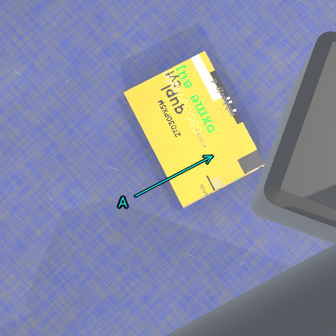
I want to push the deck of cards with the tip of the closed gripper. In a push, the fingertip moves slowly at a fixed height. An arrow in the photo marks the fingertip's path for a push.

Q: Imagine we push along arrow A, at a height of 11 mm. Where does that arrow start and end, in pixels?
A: From [135, 196] to [211, 156]

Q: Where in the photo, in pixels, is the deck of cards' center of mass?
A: [194, 129]

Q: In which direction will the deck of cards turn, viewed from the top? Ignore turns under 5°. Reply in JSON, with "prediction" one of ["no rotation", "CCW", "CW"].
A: {"prediction": "CCW"}
